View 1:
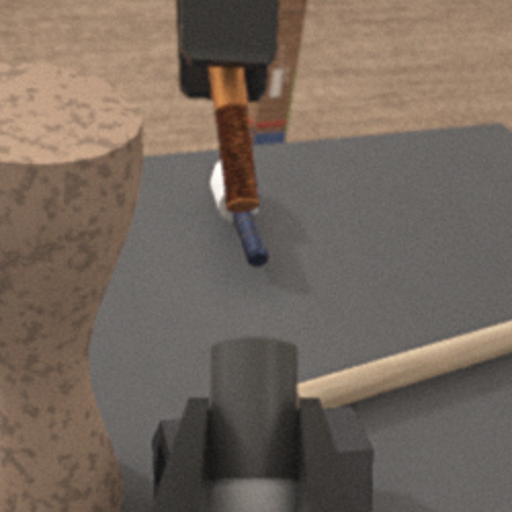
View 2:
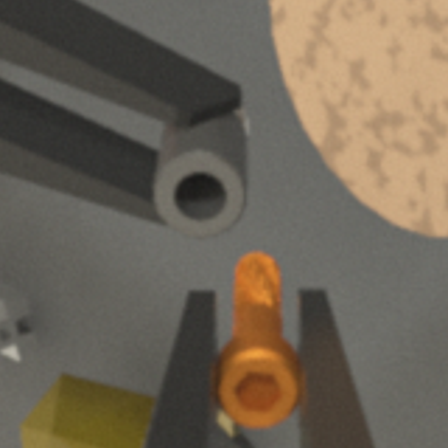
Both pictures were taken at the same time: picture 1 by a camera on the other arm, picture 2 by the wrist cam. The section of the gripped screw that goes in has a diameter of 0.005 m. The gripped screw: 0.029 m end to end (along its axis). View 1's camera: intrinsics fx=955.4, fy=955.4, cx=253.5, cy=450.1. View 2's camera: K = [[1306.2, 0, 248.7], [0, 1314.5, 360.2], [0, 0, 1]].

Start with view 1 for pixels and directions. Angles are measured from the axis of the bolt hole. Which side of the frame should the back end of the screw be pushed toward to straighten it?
Right
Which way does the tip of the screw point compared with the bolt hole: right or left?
Right
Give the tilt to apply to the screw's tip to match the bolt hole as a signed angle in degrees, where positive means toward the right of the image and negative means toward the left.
-6.7°
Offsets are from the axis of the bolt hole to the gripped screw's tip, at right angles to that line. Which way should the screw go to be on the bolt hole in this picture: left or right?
right
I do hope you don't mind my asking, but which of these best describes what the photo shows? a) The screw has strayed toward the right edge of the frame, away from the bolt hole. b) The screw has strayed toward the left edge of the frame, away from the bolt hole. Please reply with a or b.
b
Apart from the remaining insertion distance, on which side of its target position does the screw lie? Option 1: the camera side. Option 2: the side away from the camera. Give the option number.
2
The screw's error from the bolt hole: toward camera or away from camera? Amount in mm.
Away from camera, 6.9 mm.
